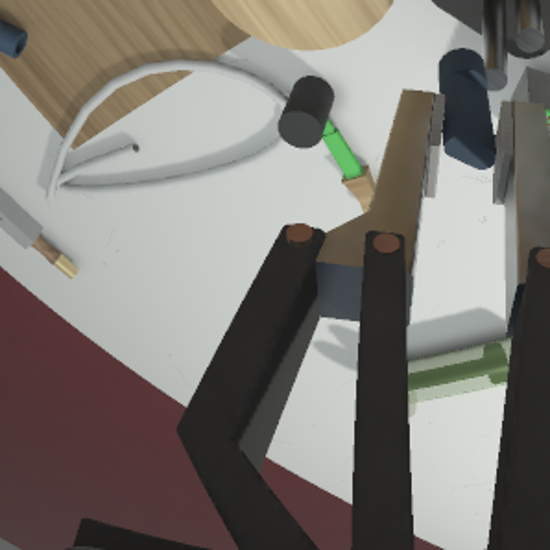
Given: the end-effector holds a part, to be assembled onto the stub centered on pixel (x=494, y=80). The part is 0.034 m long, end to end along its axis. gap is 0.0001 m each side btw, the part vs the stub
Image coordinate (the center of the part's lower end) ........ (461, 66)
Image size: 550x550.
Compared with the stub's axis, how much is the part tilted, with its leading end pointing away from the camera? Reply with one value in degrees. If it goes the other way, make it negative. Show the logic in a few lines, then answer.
If it were straight, the part would be seen about 32° from end-on
It's seen about 36° from end-on
Its tail end leans 36 - 32 = 4° away from the camera, so its leading end points towards the camera
=> -4
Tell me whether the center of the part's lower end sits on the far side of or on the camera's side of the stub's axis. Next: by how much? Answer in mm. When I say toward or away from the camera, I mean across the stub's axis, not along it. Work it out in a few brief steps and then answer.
Leading end at (461, 66), stub at (494, 80)
Gap along the axis ≈ 0.9 mm
Pushed straight on, it lands at (461, 65)
Its miss has a component of 13.9 px towards the camera
Scale that way ≈ 3.16 px/mm
Offset = 13.9 / 3.16 = 4.4 mm
=> 4.4 mm to the camera's side
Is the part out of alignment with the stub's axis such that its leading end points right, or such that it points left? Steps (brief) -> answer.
Leading end at (461, 66)
30 mm back along its center line: (469, 143)
If it were straight, that would be at (455, 135)
The difference has a component of 14.1 px right
At about 4.34 px/mm, that's 14.1 / 4.34 = 3.2 mm
Its tail end leans asin(3.2 / 30) = 6° that way, so its leading end points left
=> left
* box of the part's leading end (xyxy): [437, 47, 484, 85]
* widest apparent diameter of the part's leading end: 47 px
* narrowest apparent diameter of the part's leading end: 38 px
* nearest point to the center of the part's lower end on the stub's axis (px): (494, 82)
